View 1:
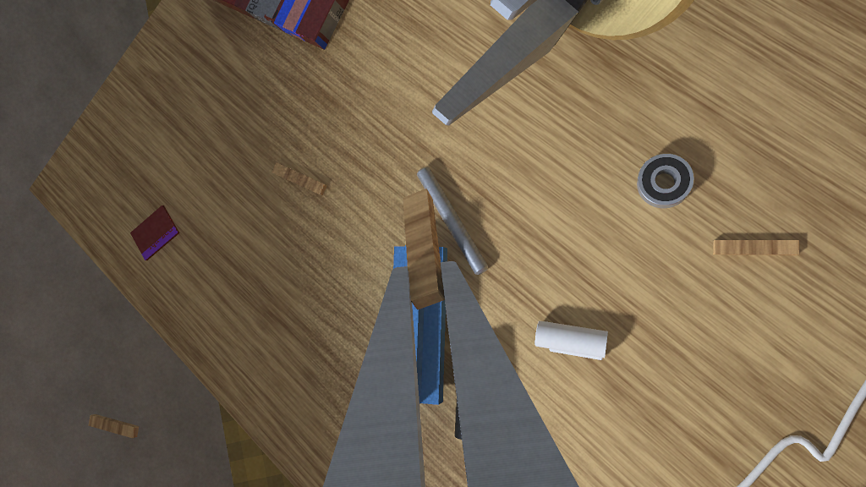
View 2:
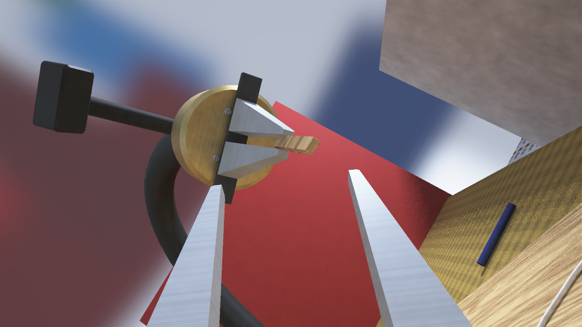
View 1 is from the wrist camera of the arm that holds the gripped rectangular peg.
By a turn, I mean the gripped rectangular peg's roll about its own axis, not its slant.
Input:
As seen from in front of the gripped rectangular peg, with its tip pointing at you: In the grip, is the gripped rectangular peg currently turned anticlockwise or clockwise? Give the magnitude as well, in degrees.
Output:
clockwise, 20°

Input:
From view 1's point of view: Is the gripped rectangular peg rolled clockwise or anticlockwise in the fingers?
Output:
anticlockwise

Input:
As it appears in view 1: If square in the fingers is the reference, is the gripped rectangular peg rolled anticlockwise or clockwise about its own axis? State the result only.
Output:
anticlockwise
